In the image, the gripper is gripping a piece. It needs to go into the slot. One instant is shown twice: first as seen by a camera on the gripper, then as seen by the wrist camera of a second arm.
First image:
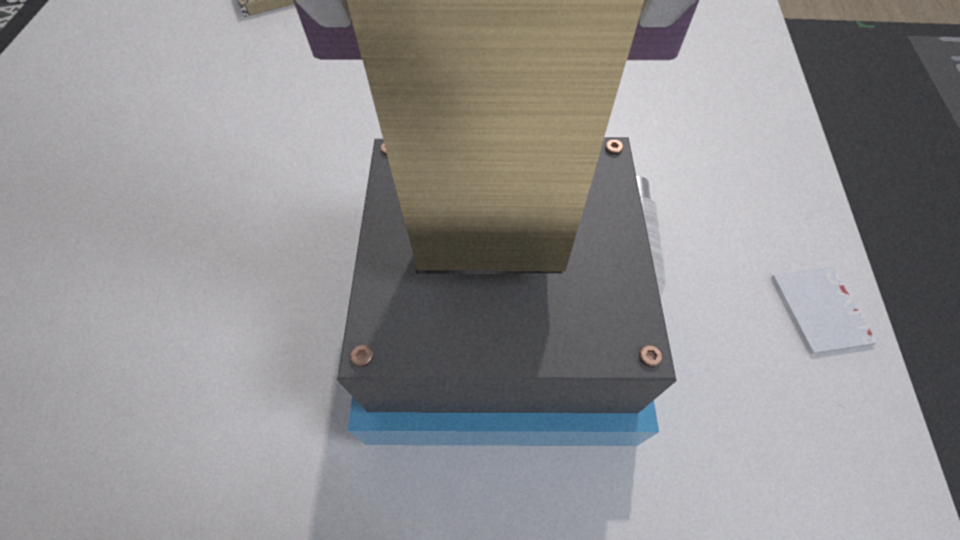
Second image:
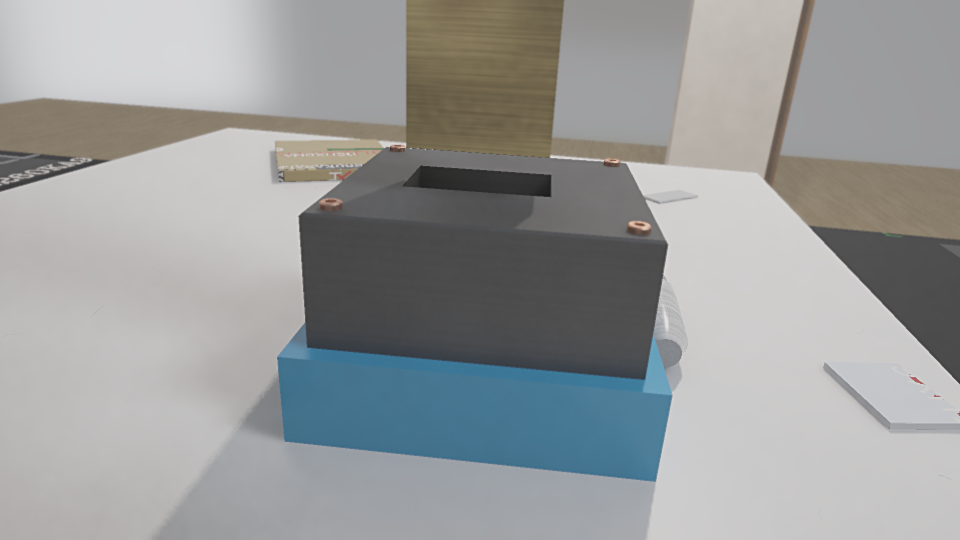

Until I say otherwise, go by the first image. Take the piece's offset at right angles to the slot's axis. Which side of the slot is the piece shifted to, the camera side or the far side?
The camera side, 7 mm.
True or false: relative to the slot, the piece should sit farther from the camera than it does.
True
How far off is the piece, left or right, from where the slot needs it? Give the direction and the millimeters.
1 mm right
